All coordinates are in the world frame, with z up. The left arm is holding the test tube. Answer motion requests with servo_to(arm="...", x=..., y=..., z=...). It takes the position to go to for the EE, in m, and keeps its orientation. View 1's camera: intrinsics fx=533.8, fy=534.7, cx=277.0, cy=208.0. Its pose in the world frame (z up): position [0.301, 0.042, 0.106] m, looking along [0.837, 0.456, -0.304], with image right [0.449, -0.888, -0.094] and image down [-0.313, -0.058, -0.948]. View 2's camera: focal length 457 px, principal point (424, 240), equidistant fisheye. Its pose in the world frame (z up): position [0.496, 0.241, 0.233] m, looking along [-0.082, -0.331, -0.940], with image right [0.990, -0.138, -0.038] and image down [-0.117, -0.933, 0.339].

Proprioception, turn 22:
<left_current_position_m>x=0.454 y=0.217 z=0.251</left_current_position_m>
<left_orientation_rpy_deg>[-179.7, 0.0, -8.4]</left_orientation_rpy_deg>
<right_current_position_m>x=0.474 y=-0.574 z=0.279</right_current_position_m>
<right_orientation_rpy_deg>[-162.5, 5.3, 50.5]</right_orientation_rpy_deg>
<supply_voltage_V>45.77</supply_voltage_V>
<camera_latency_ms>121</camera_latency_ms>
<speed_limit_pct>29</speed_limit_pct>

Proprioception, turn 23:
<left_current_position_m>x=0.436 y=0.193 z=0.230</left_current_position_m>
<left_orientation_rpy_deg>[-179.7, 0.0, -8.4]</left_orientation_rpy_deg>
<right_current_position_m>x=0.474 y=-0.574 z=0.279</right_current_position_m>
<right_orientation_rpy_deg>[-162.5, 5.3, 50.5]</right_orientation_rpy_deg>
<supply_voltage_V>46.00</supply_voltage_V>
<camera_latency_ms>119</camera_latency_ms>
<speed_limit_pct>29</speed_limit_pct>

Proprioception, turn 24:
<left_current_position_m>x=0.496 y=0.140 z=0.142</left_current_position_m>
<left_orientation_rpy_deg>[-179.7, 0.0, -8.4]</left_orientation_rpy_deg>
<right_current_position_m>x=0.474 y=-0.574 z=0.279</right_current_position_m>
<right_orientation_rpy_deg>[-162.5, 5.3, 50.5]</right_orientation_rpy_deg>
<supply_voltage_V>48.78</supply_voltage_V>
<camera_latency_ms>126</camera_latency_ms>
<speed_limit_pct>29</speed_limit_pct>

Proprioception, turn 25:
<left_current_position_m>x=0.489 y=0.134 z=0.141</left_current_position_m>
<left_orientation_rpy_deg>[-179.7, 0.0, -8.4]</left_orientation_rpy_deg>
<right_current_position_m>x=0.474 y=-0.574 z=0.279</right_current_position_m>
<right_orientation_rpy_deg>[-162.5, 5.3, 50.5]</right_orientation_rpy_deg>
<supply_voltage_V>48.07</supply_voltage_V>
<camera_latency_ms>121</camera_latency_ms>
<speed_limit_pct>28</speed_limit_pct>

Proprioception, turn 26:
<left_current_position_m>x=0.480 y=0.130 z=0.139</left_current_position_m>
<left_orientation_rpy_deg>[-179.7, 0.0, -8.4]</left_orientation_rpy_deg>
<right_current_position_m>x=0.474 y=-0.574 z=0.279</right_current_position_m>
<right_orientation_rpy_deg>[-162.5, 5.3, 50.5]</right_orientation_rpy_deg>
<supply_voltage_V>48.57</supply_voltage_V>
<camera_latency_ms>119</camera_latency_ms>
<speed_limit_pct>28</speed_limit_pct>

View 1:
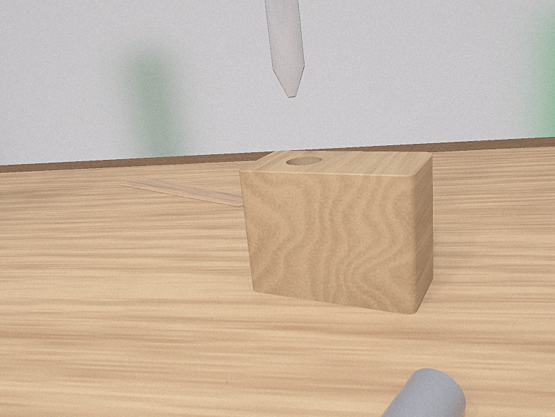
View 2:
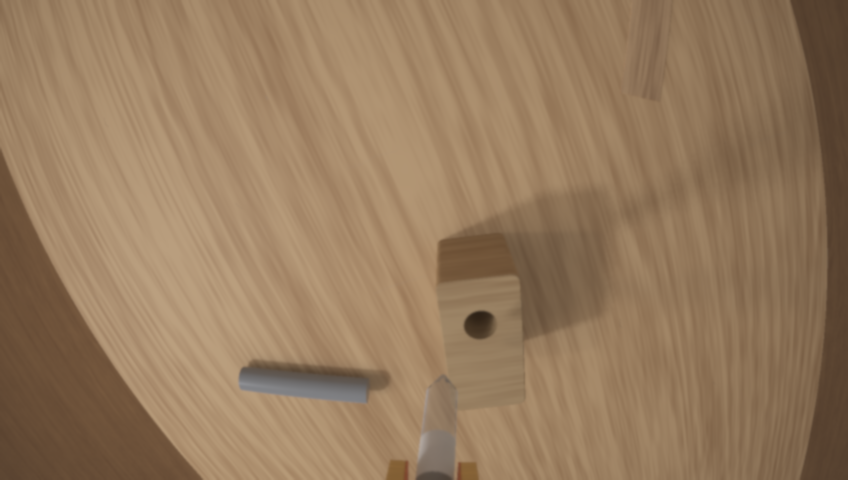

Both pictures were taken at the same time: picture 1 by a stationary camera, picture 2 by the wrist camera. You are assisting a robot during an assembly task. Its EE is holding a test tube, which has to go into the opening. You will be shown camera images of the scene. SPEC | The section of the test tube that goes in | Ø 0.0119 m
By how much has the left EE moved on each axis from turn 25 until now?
x=-0.009 y=-0.004 z=-0.002

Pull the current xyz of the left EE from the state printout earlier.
x=0.480 y=0.130 z=0.139

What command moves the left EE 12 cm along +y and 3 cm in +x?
servo_to(arm="left", x=0.510, y=0.250, z=0.139)

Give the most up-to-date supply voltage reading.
48.57 V

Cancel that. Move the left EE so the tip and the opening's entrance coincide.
servo_to(arm="left", x=0.497, y=0.135, z=0.110)
